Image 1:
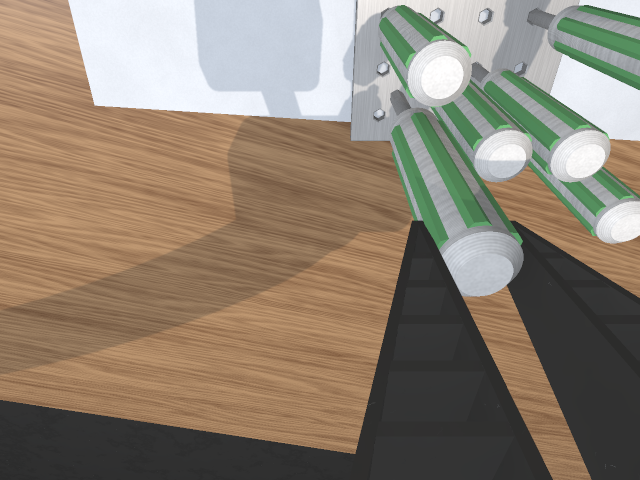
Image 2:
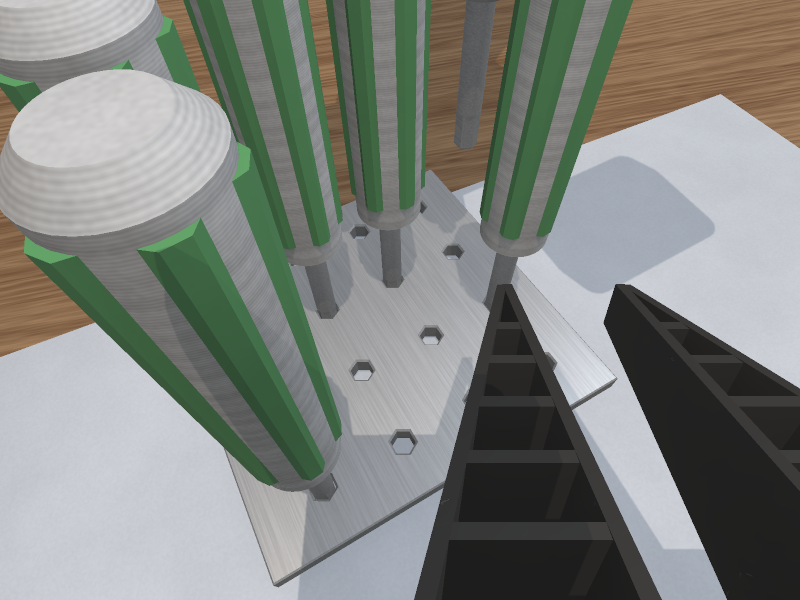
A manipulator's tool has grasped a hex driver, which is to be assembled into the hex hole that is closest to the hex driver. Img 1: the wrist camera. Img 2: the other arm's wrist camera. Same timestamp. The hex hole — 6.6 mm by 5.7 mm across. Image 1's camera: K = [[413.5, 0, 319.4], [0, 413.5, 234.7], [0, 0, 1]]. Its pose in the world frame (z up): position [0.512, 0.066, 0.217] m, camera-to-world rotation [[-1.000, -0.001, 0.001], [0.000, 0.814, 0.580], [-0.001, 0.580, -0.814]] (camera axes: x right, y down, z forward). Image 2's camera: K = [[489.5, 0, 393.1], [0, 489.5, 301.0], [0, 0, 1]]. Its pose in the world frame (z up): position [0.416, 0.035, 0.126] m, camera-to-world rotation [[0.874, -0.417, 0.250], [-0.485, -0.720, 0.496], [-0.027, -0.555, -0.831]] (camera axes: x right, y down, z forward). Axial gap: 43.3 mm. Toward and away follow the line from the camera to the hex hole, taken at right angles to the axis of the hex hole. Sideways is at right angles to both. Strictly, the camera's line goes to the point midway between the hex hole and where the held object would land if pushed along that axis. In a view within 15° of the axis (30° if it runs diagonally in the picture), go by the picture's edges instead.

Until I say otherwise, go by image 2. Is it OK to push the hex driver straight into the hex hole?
Yes. It's lined up and straight, so slide it straight in.
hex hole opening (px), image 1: [383, 69]
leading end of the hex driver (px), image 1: [396, 96]
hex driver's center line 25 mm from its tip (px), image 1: [406, 117]
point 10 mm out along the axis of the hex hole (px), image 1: [386, 74]
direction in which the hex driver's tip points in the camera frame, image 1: [0.00, -0.58, 0.81]
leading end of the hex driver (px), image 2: [465, 143]
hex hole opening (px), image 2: [452, 251]
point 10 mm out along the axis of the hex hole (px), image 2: [455, 230]
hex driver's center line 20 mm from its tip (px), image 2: [473, 69]
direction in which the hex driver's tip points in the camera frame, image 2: [0.03, 0.55, 0.83]
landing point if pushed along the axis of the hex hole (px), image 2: [452, 251]
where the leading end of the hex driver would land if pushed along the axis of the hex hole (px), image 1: [383, 69]
